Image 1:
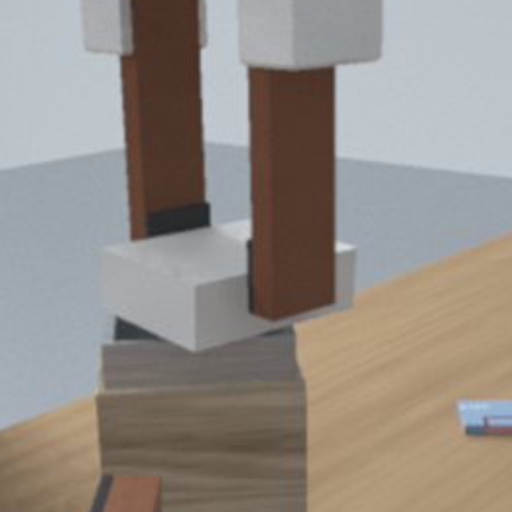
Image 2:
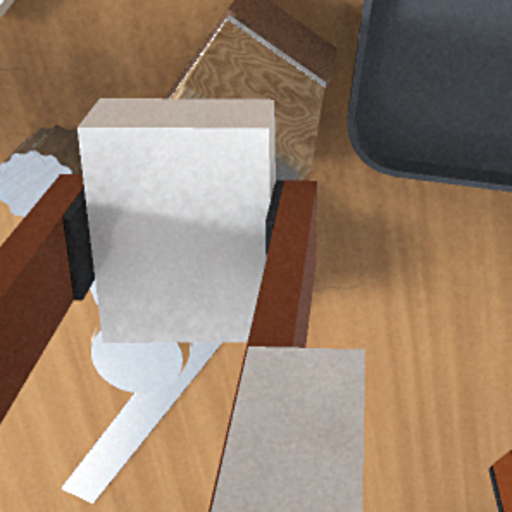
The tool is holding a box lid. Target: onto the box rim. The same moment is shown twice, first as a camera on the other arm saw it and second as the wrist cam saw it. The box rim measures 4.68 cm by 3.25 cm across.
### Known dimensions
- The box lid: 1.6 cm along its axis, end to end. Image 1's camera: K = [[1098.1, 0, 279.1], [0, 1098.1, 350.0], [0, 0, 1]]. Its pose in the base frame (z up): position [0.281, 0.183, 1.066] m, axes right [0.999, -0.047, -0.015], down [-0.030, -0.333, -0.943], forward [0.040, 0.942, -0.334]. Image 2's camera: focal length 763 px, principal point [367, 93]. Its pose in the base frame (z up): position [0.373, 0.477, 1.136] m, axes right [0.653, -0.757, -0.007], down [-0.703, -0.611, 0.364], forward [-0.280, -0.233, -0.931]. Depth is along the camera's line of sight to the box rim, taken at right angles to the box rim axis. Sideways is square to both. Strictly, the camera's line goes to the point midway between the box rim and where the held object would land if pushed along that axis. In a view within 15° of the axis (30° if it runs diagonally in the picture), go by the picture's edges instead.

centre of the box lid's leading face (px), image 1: [229, 309]
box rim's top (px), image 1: [196, 319]
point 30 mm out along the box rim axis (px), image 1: [191, 202]
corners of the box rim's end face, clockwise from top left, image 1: [105, 304], [281, 296], [296, 334], [101, 344]
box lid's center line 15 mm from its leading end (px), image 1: [230, 252]
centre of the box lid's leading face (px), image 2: [194, 203]
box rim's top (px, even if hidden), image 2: [181, 227]
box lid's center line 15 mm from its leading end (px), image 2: [182, 238]
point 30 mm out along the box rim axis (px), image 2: [145, 307]
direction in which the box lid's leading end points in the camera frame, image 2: [-0.04, -0.35, 0.93]
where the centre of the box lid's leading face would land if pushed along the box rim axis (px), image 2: [196, 199]
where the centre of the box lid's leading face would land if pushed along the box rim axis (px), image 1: [229, 316]
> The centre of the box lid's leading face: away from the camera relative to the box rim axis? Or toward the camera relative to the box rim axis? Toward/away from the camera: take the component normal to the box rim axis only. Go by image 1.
away
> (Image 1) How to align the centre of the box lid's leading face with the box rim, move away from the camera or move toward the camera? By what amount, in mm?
toward, 2 mm
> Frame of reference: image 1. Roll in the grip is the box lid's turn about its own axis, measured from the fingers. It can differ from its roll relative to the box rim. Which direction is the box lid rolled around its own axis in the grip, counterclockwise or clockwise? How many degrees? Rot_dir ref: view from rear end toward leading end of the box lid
0 deg
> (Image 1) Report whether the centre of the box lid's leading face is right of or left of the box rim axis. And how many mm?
right, 8 mm
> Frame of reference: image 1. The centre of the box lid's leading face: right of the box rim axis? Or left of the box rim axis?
right
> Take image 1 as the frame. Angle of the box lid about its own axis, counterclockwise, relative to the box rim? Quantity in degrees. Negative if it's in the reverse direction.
36
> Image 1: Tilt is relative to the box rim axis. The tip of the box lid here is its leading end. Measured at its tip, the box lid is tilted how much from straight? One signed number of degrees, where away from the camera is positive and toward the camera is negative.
+2°
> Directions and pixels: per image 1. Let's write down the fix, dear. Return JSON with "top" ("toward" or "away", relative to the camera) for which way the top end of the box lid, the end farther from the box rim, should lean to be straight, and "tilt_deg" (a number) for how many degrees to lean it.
{"top": "away", "tilt_deg": 2}
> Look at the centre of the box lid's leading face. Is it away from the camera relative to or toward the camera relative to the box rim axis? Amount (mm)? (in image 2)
toward, 9 mm
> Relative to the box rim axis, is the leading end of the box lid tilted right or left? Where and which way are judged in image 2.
left
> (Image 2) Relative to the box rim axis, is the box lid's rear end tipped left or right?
right
